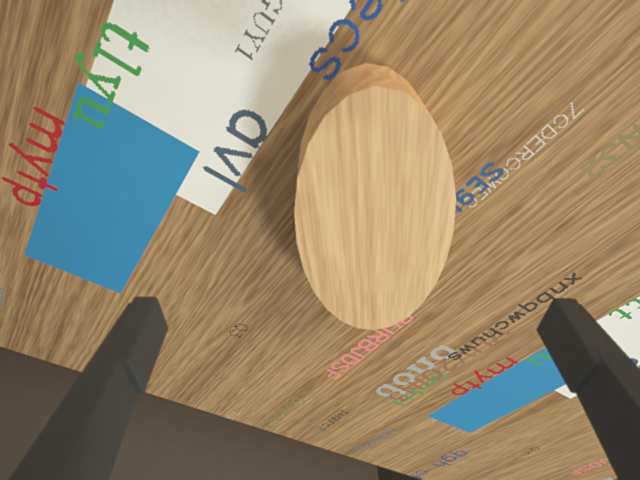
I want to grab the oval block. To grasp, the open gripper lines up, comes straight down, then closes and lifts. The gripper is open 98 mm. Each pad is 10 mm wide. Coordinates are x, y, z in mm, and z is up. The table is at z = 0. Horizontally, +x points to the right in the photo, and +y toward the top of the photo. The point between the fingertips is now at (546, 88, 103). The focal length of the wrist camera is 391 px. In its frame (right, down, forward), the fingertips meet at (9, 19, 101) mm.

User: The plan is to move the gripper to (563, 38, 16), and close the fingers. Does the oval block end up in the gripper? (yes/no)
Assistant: yes
